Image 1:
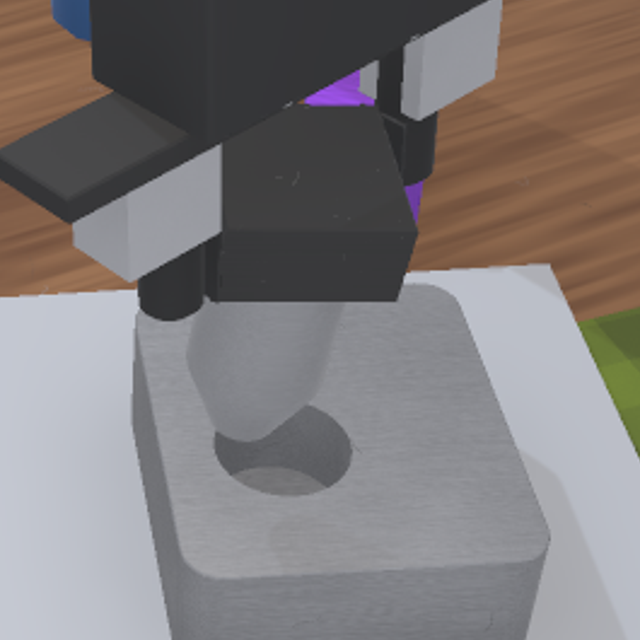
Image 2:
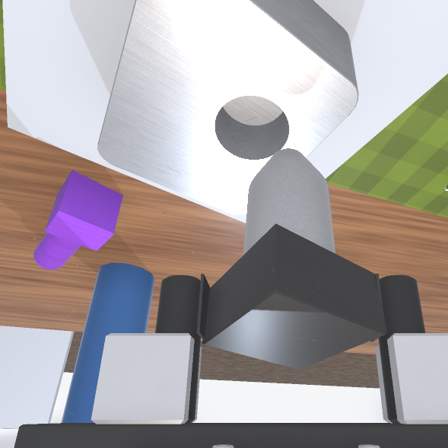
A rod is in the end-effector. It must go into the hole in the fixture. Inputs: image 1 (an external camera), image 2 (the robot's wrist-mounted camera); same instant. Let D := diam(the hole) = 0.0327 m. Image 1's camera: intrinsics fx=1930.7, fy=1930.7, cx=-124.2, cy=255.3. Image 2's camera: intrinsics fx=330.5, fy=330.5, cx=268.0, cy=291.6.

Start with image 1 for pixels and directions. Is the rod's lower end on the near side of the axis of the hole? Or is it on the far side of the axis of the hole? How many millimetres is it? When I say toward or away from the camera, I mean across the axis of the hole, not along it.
near side, 11.5 mm
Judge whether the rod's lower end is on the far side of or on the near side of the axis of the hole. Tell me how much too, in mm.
near side, 11.5 mm
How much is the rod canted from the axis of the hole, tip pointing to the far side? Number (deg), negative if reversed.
+4
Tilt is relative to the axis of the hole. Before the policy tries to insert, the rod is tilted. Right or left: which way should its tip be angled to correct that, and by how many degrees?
Right, 6 degrees
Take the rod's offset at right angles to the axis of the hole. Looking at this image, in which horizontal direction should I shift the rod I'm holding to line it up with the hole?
To the right.
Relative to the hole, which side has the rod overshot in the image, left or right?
Left
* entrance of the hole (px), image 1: (282, 446)
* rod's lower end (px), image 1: (241, 415)
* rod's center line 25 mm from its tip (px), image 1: (259, 342)
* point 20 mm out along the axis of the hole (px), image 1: (289, 386)
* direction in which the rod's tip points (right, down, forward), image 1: [-0.03, 0.71, 0.71]
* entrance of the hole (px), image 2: (252, 131)
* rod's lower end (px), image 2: (287, 164)
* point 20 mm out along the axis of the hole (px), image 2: (250, 165)
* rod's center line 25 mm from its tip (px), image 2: (288, 207)
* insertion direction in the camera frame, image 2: [0.01, -0.91, 0.42]
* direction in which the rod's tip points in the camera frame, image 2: [0.02, -0.85, 0.53]
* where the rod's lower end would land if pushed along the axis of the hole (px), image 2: (287, 131)
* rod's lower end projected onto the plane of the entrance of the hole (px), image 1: (236, 475)
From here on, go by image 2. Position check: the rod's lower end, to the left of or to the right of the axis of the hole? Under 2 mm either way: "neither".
right
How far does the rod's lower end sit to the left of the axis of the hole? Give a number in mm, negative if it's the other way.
-15.3
